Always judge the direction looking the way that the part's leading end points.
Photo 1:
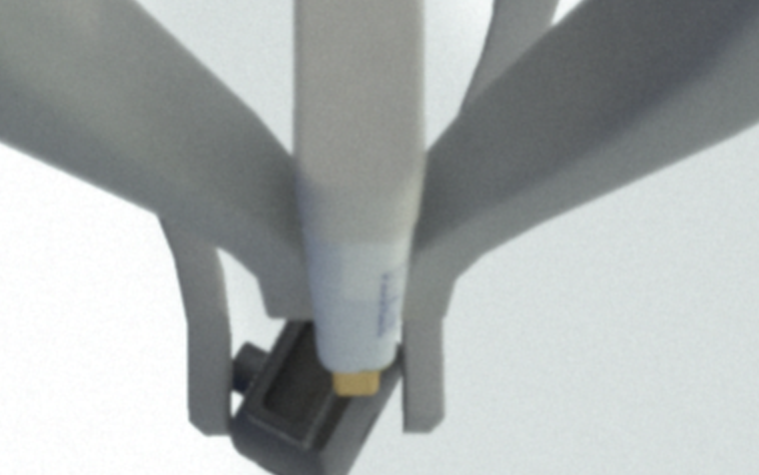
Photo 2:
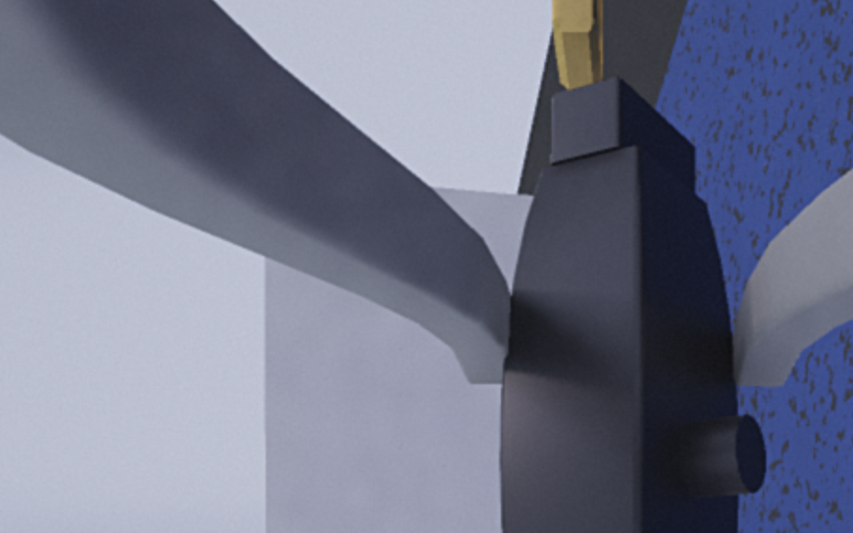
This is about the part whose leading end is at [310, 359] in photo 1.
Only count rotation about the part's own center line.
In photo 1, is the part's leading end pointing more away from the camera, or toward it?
Toward
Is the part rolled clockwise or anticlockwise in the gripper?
Anticlockwise
